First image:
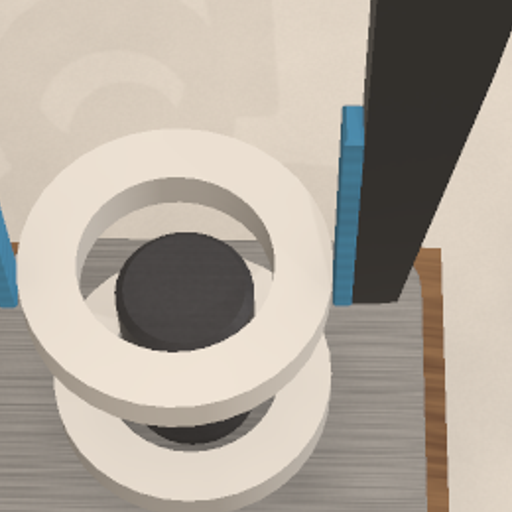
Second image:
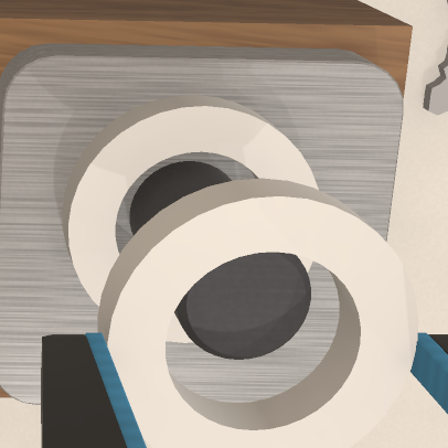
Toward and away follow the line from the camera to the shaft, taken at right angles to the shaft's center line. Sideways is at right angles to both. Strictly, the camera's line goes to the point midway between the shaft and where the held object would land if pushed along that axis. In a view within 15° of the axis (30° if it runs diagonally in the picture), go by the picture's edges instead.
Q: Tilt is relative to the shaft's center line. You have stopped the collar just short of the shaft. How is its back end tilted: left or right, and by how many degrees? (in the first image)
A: Right, 1.5°
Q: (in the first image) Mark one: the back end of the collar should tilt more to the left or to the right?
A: left
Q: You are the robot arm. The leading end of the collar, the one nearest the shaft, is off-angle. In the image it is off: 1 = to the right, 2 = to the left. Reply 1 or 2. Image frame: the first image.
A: 2
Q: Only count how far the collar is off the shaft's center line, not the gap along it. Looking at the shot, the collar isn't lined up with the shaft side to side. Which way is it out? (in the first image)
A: Left
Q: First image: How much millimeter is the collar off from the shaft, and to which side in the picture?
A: 1.0 mm to the left
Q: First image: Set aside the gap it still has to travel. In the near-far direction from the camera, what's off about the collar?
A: It's too near the camera.
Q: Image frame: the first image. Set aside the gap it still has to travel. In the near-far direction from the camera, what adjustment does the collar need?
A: Move it farther from the camera.
